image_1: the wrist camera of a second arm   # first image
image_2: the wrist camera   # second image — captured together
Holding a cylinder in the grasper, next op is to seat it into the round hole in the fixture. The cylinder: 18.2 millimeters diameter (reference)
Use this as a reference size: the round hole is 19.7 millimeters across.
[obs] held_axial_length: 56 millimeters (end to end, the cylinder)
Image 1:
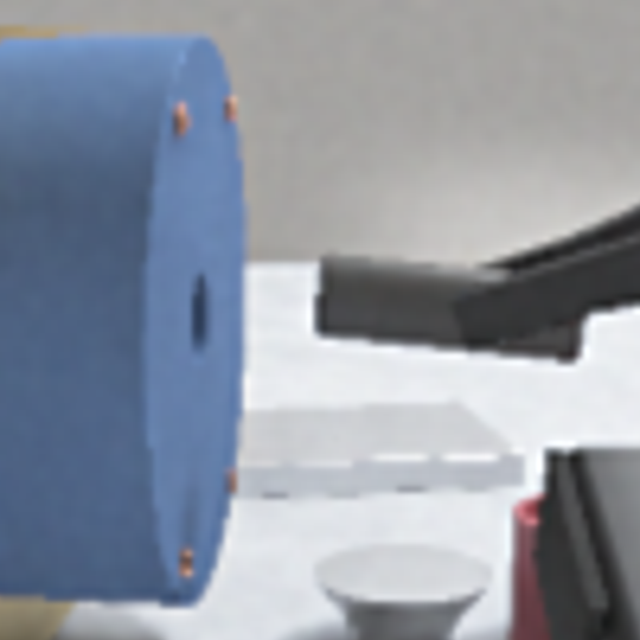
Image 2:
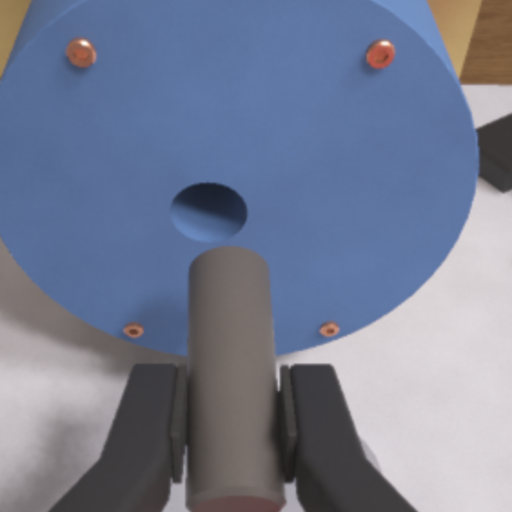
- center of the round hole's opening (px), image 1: [200, 318]
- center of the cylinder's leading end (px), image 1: [317, 295]
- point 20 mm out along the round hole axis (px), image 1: [294, 320]
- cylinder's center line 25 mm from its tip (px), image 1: [435, 307]
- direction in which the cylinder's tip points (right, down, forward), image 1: [-0.99, -0.10, 0.08]
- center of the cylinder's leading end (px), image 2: [228, 269]
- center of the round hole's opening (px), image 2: [209, 213]
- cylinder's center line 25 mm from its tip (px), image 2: [231, 363]
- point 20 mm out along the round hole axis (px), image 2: [207, 270]
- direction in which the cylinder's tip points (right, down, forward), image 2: [-0.04, -0.84, 0.55]
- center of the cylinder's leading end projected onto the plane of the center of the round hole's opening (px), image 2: [228, 199]
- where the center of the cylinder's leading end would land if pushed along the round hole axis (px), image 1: [204, 293]
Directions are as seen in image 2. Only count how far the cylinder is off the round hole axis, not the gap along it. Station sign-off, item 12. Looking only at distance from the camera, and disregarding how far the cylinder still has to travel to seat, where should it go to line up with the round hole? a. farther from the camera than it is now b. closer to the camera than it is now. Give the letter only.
a
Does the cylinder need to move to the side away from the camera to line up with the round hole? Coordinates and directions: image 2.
Yes
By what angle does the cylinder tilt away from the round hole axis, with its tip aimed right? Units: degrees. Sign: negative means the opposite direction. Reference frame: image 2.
-1.3
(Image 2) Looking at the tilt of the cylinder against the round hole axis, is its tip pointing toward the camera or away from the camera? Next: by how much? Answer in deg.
toward, 4.5°
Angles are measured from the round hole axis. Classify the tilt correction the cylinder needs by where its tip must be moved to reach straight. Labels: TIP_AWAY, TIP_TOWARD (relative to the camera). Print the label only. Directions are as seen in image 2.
TIP_AWAY
